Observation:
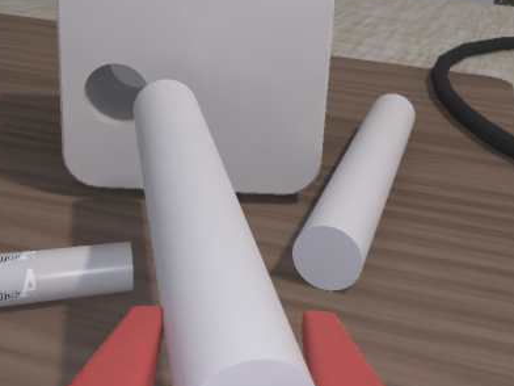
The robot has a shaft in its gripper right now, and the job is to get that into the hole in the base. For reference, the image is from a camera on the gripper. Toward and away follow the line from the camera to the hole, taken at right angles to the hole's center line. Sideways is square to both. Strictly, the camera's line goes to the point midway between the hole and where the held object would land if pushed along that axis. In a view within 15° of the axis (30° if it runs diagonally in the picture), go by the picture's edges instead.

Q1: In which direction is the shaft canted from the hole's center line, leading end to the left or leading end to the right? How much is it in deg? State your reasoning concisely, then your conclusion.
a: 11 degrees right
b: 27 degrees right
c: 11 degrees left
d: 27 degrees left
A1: Leading end at (165, 109)
50 mm back along its center line: (194, 213)
If it were straight, that would be at (126, 215)
The difference has a component of 59.7 px to the right
At about 6.23 px/mm, that's 59.7 / 6.23 = 9.6 mm
Its rear end leans asin(9.6 / 50) = 11° that way, so its leading end points to the left
So: c

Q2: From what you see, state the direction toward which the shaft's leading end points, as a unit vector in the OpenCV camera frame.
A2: [-0.25, -0.31, 0.92]

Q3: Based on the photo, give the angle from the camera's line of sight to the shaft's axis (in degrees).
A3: 20

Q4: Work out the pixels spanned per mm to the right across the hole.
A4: 4.3

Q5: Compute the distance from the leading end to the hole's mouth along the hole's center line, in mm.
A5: 8.8

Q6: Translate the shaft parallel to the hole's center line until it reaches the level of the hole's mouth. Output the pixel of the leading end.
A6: (170, 97)
